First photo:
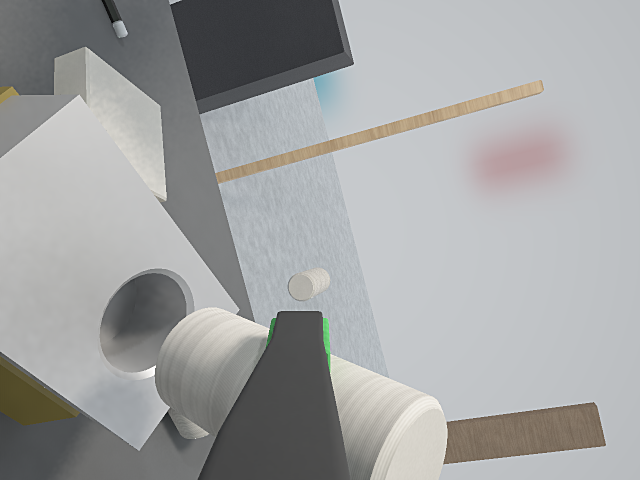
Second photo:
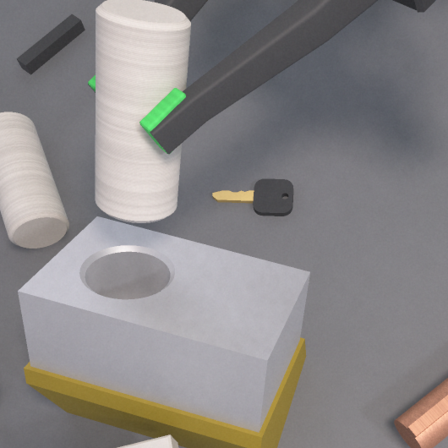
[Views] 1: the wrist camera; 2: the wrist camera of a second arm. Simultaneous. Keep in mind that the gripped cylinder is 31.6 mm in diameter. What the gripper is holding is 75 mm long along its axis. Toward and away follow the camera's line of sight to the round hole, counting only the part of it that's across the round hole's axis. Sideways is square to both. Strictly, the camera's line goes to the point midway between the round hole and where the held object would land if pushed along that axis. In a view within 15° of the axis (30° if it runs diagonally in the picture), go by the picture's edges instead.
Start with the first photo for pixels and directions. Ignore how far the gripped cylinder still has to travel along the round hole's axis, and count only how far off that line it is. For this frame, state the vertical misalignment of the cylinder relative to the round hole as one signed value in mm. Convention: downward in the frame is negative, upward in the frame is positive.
-3.6 mm
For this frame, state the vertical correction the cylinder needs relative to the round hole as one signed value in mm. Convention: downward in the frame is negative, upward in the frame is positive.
+3.6 mm
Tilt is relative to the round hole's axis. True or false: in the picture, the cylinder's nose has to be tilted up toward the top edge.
False
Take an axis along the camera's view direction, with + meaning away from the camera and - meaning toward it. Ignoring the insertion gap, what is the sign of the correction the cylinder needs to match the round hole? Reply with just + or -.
+
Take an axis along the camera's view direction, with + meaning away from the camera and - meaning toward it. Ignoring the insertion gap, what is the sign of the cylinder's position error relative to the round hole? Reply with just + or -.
-
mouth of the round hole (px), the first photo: x=150, y=324
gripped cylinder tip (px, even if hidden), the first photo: x=197, y=356
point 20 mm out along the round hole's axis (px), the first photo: x=188, y=339
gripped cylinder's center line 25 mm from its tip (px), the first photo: x=253, y=386
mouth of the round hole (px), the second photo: x=128, y=271
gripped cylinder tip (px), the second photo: x=136, y=205
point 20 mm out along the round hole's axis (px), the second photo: x=126, y=231
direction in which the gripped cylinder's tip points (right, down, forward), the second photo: [-0.19, 0.80, 0.56]
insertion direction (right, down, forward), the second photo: [-0.14, 0.78, 0.61]
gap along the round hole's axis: 30.1 mm
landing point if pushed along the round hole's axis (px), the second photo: x=138, y=266
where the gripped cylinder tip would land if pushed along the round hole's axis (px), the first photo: x=137, y=330
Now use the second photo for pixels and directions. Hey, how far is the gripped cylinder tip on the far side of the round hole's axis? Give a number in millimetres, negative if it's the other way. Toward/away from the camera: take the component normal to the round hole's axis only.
2.8
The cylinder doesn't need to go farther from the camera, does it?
No, it doesn't.
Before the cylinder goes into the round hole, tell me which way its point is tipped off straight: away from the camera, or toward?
Toward
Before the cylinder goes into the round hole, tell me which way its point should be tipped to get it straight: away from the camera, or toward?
Away
